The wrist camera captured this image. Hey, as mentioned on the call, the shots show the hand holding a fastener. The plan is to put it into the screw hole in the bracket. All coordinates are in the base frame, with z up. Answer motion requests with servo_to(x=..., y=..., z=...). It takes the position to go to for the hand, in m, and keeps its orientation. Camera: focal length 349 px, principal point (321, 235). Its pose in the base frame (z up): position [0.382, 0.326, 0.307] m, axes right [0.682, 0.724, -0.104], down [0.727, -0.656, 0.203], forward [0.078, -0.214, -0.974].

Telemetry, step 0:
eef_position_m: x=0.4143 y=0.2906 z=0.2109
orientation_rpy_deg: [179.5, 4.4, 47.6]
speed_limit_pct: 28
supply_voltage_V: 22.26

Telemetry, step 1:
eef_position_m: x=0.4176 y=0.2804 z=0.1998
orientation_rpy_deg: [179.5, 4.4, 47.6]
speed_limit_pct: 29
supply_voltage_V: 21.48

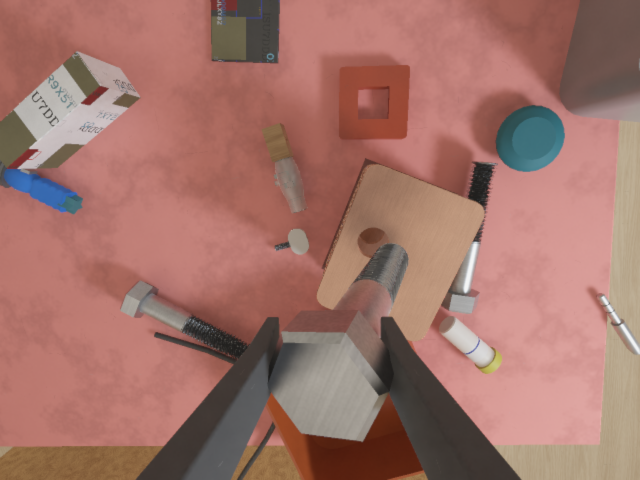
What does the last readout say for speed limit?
29%

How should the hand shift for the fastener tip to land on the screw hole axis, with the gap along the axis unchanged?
servo_to(x=0.4082, y=0.2758, z=0.1998)

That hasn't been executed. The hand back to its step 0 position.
servo_to(x=0.4143, y=0.2906, z=0.2109)
